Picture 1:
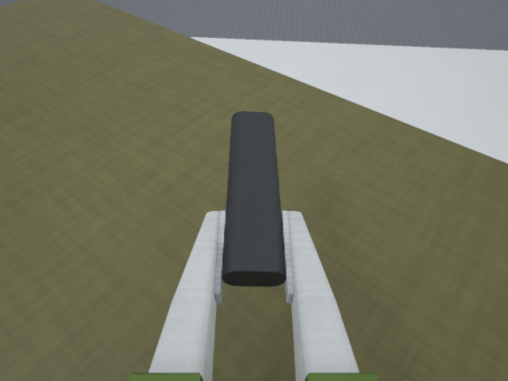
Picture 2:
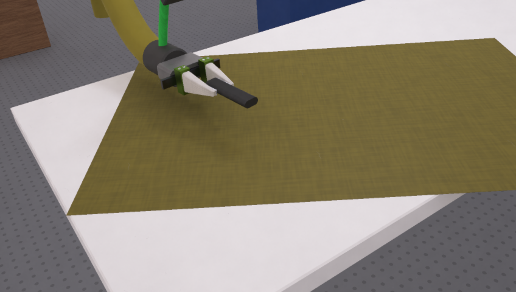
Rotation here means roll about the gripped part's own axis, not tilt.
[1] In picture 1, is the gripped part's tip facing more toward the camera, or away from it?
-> Away

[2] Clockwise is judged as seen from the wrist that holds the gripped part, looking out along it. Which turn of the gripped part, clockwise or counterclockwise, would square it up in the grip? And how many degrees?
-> Counterclockwise, 3°
